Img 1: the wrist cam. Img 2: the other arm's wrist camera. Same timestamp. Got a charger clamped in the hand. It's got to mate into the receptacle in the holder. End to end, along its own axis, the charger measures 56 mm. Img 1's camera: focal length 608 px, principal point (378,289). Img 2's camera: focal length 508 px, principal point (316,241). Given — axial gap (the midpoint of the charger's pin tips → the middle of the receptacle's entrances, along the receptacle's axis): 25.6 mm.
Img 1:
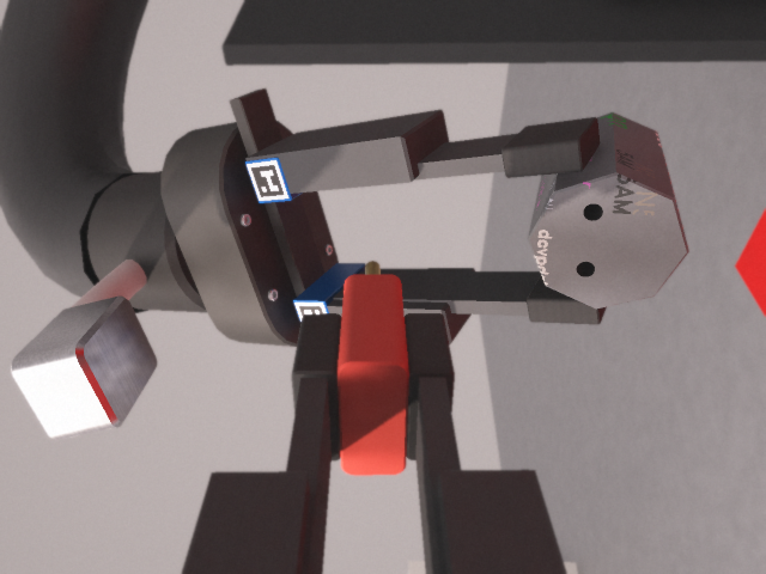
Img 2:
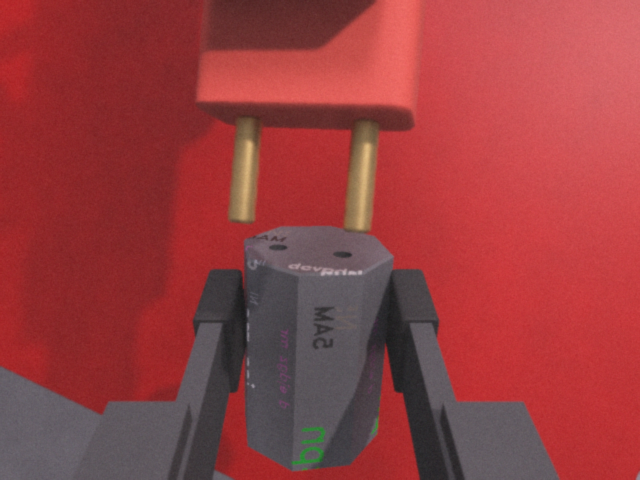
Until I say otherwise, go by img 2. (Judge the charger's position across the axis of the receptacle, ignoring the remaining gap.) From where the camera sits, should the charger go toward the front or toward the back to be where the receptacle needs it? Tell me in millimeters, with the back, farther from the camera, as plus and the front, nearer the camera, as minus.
+61 mm
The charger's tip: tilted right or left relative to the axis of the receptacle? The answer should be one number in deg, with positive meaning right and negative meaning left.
-3
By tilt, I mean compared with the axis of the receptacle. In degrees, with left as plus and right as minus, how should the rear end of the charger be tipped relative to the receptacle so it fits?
+3°
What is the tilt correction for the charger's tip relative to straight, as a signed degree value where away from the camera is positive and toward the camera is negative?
+18°
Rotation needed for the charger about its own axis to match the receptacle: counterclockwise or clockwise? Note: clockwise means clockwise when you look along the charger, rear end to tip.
Counterclockwise
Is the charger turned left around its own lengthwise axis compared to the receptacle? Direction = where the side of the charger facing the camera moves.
Yes
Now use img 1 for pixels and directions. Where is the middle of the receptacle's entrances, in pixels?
(589,241)
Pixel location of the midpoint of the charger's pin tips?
(372,294)
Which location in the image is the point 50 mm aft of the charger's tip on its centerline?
(373,404)
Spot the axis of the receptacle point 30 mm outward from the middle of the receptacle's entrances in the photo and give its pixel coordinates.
(587,293)
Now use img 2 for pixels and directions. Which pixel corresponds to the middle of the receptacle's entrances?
(309,250)
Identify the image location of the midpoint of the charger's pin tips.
(297,227)
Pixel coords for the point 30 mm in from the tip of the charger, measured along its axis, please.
(313,37)
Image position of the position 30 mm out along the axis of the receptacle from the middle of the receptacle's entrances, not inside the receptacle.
(313,146)
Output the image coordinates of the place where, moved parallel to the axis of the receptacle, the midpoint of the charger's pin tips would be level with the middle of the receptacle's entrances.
(292,368)
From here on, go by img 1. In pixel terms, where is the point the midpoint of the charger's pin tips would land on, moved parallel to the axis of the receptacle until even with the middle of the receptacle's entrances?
(395,255)
